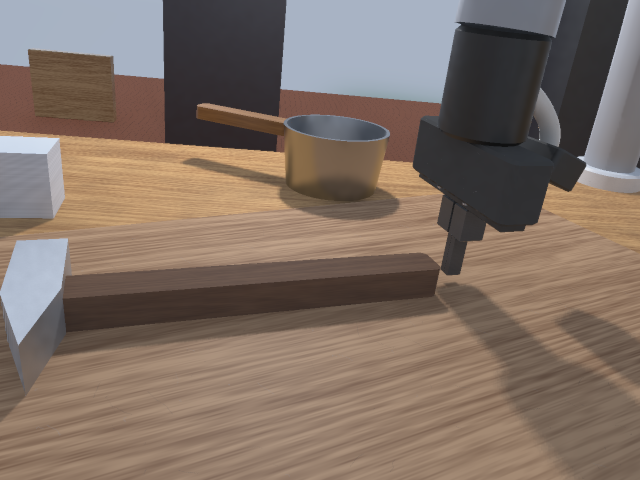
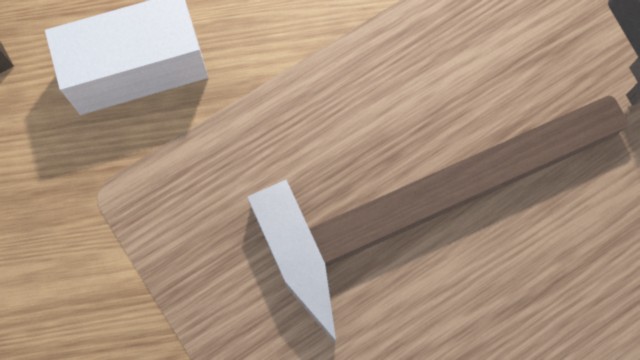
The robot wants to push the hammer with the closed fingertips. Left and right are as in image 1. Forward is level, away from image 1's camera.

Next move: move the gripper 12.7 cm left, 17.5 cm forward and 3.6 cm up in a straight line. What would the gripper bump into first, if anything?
The pan
